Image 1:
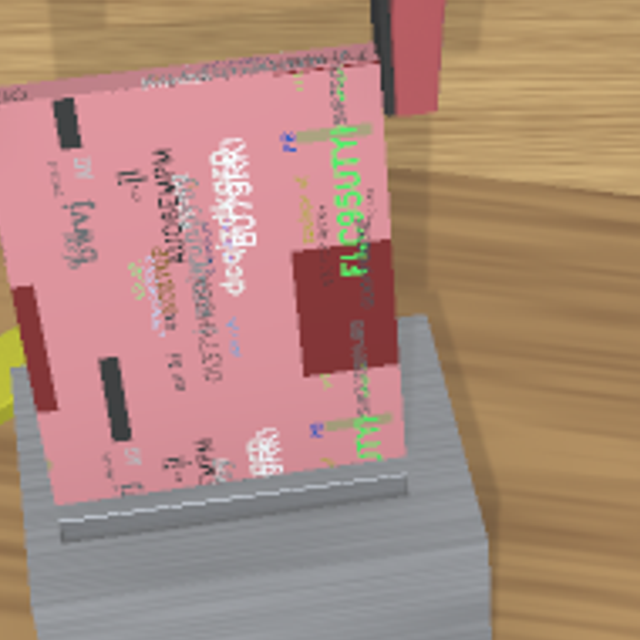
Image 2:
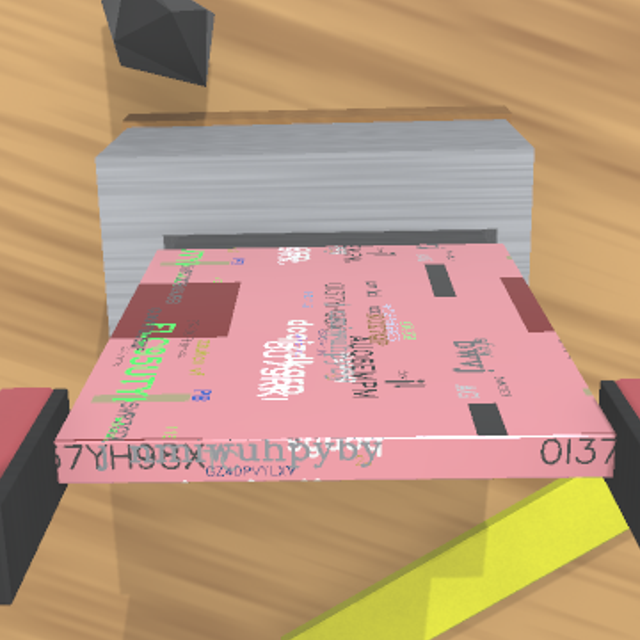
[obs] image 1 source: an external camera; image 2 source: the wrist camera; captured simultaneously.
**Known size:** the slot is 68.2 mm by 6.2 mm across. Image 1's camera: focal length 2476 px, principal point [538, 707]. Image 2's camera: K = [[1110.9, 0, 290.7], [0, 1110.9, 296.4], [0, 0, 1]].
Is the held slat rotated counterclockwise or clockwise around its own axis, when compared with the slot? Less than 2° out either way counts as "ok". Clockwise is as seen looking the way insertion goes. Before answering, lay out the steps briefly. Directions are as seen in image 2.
Across its leading end, its midline runs from [158, 263] to [502, 257]
Matched to the slot, that would run from [158, 263] to [502, 257]
So it's rolled about 0°
Answer: ok

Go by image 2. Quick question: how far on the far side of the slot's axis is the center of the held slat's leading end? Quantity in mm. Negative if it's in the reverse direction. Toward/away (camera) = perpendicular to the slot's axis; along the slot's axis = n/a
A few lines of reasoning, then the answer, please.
Image 2: leading end at [329, 260], slot at [329, 247]
Image 1: leading end at [230, 471], slot at [235, 508]
Let g be the gap along the axis, d the offset away from image 2's camera, and s the offset to the right in image 2
s ≈ 0.0 mm
In image 2 it looks 2.5 mm out along the axis: 0.26 g + 0.96 d = 2.5
In image 1 it looks 7.1 mm out along the axis: 0.74 g + 0.67 d - 0.01 s = 7.1
Solving: g = 9.6 mm, d = 0.0 mm
Answer: 0.0
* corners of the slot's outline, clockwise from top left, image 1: [59, 522], [404, 474], [409, 495], [61, 543]
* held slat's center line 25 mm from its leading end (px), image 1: [216, 370]
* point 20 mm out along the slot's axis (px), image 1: [225, 430]
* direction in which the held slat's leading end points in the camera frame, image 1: [0.01, 0.68, 0.73]
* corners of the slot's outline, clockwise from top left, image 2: [163, 235], [497, 229], [496, 259], [165, 264]
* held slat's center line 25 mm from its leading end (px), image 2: [330, 299]
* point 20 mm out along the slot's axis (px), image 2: [329, 275]
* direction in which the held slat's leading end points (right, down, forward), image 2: [0.03, -0.30, 0.95]
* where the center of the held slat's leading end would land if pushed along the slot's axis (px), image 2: [329, 247]
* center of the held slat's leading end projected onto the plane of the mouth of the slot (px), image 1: [235, 508]
